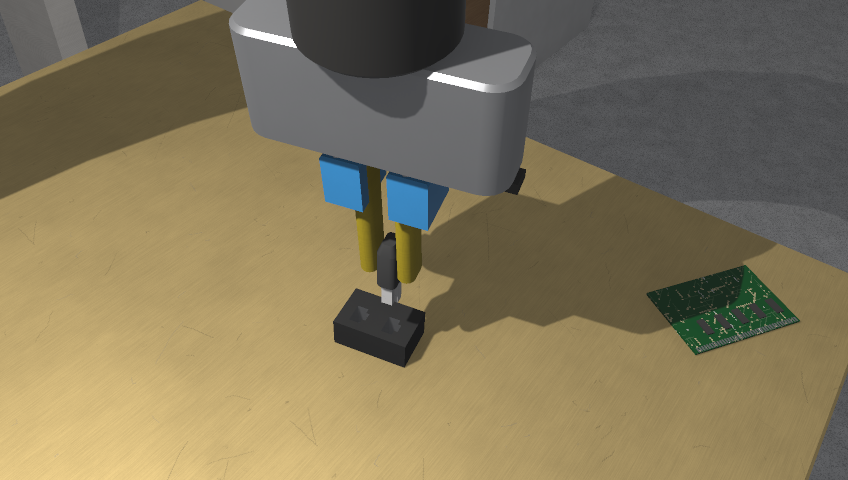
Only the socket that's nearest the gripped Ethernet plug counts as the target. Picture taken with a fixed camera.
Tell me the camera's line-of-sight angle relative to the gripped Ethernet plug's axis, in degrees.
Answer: 43°
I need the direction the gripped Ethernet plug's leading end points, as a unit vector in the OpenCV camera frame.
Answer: [-0.03, 0.74, 0.68]
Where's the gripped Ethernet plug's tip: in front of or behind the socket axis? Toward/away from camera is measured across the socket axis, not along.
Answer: In front
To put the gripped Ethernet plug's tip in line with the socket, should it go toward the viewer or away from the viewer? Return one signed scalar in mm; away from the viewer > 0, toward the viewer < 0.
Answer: 2.9
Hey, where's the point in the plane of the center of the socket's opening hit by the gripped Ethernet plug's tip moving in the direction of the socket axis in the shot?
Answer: (390, 329)
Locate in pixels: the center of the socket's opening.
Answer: (390, 325)
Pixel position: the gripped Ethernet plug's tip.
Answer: (390, 297)
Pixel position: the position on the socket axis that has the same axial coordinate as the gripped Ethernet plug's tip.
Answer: (391, 293)
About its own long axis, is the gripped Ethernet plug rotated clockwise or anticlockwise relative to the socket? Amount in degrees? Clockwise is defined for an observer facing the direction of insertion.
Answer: Anticlockwise, 2°
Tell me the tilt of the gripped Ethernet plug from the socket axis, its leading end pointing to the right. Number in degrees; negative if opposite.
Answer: 0
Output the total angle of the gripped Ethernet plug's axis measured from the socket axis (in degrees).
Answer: 0°
